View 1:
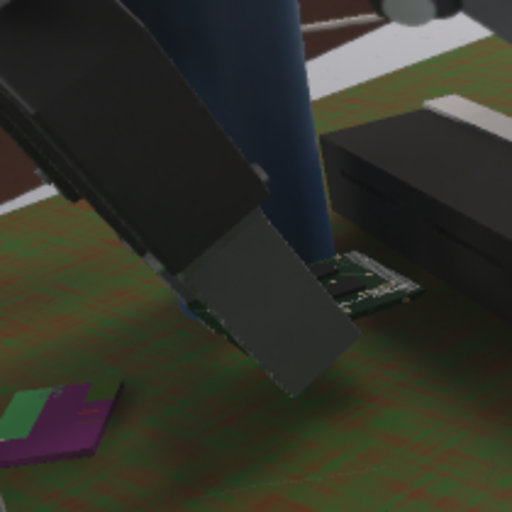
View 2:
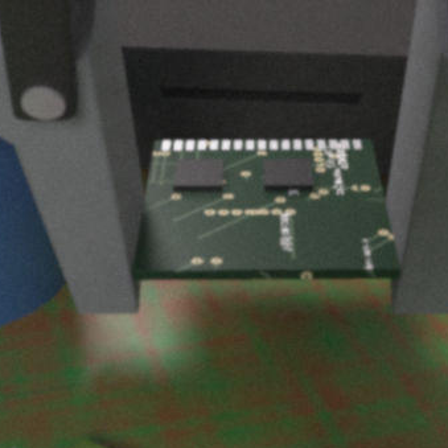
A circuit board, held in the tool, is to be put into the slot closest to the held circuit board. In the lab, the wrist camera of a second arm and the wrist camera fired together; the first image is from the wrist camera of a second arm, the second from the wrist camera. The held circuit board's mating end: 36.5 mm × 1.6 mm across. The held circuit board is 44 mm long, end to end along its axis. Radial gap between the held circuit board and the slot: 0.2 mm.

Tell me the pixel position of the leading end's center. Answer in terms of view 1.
(389, 271)

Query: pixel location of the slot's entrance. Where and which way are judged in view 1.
(465, 245)

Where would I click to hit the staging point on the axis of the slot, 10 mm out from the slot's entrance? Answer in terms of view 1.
(429, 256)

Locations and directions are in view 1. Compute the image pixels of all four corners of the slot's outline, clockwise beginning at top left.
(430, 221), (501, 262), (502, 270), (431, 229)

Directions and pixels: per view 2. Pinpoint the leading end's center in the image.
(263, 144)

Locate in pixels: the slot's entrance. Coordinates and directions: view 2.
(260, 96)

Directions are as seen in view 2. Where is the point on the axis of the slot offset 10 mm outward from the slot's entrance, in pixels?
(259, 117)

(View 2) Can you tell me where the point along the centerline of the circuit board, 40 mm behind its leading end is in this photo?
(266, 261)

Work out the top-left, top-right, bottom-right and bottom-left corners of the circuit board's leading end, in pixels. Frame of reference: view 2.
(155, 140), (370, 139), (370, 147), (155, 148)

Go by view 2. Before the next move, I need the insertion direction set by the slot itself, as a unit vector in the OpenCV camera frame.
[0.02, -0.54, 0.84]

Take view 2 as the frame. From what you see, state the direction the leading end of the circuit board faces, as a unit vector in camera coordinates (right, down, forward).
[-0.01, -0.54, 0.84]

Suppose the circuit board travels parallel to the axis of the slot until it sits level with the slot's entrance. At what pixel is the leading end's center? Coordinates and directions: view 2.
(266, 96)

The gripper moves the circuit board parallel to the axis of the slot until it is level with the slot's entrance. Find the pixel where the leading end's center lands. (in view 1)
(467, 246)

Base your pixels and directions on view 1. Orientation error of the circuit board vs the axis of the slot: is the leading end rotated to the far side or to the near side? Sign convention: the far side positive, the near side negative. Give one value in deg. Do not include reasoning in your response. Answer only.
2

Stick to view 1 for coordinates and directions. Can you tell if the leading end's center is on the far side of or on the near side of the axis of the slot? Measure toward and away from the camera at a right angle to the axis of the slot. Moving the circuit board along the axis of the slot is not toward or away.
near side

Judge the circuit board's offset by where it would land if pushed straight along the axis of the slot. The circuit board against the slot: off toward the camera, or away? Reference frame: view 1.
toward the camera

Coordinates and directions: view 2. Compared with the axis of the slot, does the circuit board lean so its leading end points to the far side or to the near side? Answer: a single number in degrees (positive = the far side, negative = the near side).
0
